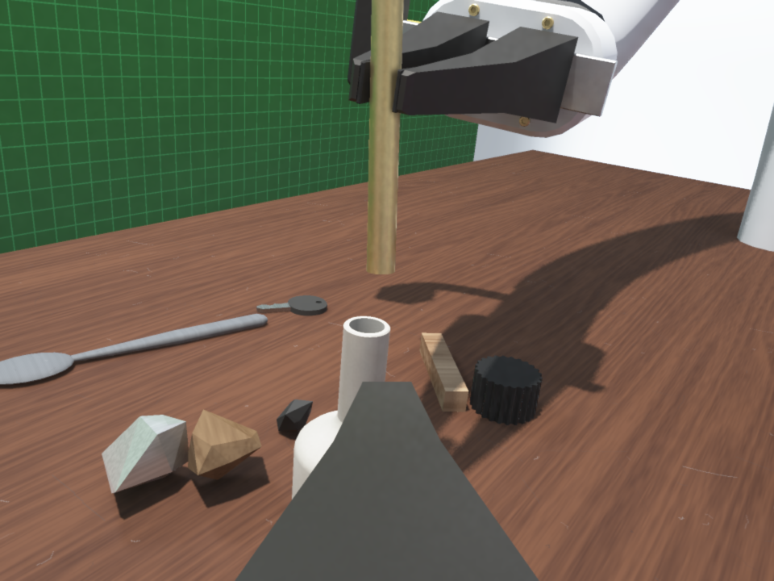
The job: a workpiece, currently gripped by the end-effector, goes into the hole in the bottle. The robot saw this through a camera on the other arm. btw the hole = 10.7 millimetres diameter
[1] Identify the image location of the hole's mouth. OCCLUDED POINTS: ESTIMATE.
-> (367, 325)
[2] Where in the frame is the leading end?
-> (380, 271)
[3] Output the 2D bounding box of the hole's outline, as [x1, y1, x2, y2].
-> [348, 318, 385, 333]
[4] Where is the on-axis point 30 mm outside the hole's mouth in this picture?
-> (375, 227)
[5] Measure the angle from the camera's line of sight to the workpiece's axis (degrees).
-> 76
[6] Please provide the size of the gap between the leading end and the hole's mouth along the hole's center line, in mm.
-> 8
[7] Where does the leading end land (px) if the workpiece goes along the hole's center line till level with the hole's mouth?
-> (378, 292)
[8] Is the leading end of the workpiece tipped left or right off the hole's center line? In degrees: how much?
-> 4 degrees right
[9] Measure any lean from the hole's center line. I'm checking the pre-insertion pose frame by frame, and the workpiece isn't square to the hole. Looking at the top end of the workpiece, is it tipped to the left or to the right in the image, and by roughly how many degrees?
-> To the left, about 4°
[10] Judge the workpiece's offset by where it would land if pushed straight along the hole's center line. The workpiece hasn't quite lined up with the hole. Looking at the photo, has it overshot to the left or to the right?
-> It has overshot to the right.
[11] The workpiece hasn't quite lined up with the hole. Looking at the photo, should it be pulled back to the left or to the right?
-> It should be pulled back to the left.
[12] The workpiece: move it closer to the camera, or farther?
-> Closer
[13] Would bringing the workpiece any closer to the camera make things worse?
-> No
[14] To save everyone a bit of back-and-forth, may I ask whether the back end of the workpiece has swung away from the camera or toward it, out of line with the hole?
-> Away
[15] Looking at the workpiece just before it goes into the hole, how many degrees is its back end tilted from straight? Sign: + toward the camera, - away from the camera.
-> -6°
